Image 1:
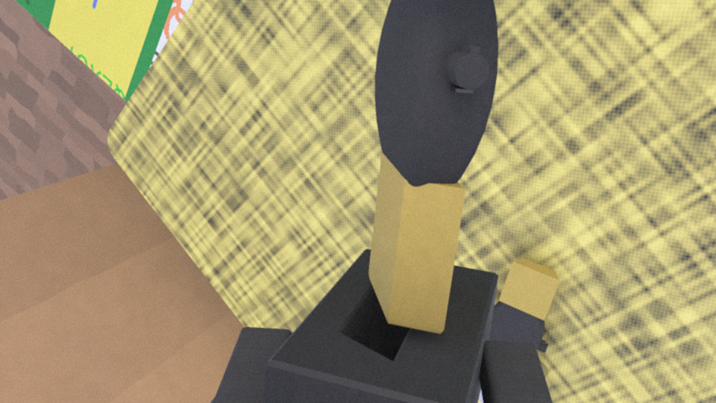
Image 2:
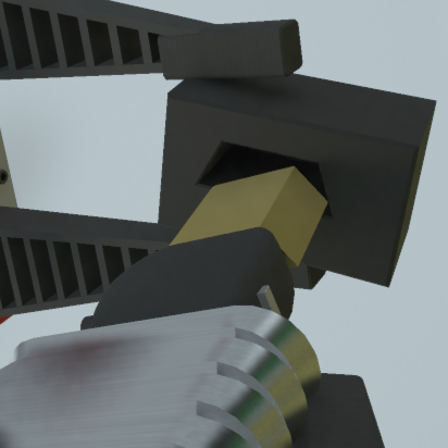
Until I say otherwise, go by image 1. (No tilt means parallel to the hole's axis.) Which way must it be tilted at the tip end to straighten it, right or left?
right
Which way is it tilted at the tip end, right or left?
left
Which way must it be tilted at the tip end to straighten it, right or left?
right
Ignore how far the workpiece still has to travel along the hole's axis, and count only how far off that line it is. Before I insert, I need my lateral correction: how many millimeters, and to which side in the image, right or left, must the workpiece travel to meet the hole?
2.5 mm, left
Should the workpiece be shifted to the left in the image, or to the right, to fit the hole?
It should be shifted to the left.
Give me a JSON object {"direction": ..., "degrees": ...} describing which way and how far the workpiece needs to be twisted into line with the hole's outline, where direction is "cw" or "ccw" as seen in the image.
{"direction": "cw", "degrees": 28}
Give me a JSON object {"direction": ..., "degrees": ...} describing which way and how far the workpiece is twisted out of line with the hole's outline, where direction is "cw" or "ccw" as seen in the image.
{"direction": "ccw", "degrees": 28}
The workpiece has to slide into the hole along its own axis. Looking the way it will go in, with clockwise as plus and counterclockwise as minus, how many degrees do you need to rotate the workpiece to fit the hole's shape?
+28°
